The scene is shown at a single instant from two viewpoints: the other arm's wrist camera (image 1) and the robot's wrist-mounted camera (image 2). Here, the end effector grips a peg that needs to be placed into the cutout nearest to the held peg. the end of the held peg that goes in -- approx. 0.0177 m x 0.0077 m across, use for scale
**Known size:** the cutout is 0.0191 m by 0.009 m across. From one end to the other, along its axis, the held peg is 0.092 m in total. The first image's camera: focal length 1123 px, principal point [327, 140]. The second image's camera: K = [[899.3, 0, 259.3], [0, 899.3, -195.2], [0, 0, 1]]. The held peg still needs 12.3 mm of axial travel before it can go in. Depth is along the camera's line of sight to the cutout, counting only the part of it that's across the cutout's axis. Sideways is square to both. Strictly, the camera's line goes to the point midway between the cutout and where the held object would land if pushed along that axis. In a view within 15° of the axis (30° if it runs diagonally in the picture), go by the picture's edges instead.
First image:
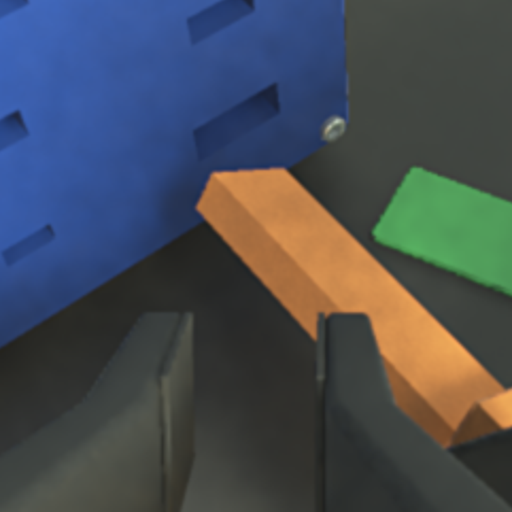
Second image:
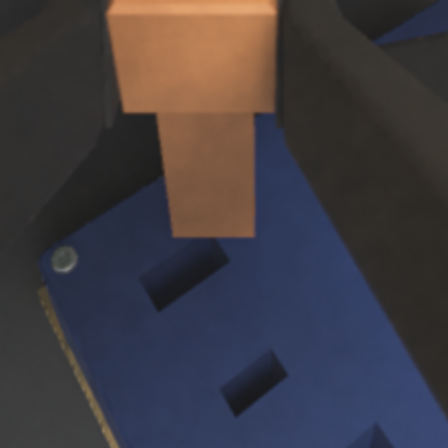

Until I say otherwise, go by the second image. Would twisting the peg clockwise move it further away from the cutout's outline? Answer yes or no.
Yes

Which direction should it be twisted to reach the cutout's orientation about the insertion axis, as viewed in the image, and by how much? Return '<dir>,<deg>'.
counterclockwise,35

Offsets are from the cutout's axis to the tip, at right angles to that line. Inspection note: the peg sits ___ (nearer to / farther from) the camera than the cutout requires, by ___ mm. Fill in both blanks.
Farther from, 4.0 mm

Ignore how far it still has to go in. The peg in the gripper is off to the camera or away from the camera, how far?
Away from the camera, 4.0 mm.

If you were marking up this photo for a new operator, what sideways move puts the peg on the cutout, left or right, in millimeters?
Left, 7.7 mm

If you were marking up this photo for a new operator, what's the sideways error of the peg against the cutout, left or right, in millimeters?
Right, 7.7 mm

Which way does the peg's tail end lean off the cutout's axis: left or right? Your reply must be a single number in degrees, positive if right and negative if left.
0
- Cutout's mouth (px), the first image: [237, 121]
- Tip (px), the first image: [237, 184]
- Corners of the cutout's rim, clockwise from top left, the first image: [192, 130], [276, 81], [280, 113], [199, 161]
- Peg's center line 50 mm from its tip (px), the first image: [420, 376]
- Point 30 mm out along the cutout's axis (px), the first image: [336, 219]
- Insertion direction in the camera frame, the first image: [-0.62, -0.58, 0.53]
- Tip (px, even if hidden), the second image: [214, 222]
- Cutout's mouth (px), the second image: [184, 269]
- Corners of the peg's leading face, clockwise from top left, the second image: [180, 209], [249, 209], [249, 234], [178, 234]
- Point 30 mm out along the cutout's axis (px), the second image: [176, 206]
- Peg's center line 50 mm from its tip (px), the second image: [206, 96]
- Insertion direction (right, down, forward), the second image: [0.00, 0.77, 0.64]
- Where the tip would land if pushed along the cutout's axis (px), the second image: [216, 246]
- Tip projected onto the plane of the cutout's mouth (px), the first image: [200, 144]
